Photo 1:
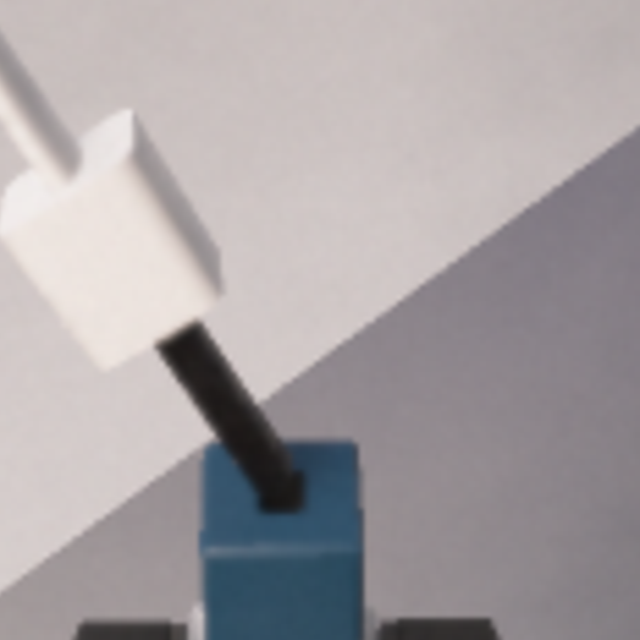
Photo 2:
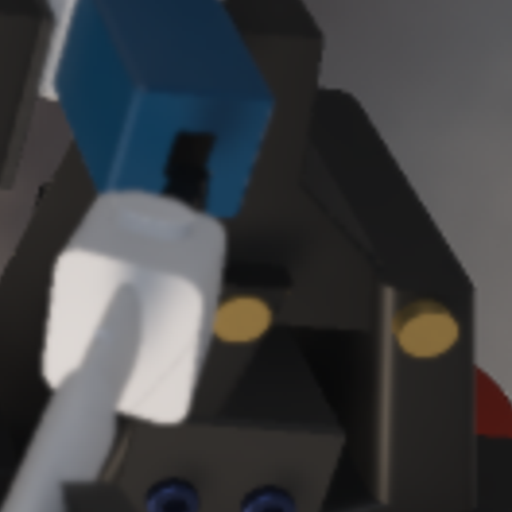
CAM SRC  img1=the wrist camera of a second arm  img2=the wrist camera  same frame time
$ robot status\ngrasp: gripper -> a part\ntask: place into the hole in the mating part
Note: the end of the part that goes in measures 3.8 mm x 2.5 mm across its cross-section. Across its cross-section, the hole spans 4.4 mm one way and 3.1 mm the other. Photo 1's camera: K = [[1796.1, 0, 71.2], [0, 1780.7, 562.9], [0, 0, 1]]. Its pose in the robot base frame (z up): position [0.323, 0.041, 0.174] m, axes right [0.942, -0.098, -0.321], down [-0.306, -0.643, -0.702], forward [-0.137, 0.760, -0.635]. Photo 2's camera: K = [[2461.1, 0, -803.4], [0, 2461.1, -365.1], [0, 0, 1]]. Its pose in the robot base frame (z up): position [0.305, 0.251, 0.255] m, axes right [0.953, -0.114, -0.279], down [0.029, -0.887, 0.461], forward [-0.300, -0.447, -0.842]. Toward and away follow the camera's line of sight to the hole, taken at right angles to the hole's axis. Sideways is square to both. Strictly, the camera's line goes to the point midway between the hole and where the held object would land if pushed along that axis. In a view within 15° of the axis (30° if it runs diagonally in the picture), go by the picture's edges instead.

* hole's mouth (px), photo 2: (189, 155)
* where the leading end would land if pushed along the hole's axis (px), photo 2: (181, 169)
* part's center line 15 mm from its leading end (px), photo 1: (145, 286)
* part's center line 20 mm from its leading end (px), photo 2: (132, 313)
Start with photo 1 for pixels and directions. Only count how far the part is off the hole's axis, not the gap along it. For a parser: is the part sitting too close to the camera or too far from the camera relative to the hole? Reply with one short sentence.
It is too close to the camera.
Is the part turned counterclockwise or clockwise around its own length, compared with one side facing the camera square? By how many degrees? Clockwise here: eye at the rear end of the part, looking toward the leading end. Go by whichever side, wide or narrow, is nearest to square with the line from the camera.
Can't tell exactly from this view: somewhere between 37° clockwise and 3° clockwise. I'd look again from closer, or from another side.
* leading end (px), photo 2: (190, 188)
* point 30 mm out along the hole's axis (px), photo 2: (342, 467)
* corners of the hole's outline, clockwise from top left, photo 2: (175, 129), (218, 133), (203, 180), (161, 177)
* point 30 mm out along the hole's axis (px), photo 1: (274, 45)
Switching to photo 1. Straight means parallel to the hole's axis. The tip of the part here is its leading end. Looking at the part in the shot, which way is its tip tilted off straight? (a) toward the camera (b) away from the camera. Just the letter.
a
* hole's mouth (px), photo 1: (281, 491)
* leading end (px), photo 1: (276, 477)
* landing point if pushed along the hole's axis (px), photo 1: (276, 504)
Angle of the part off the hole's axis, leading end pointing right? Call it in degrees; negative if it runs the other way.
30
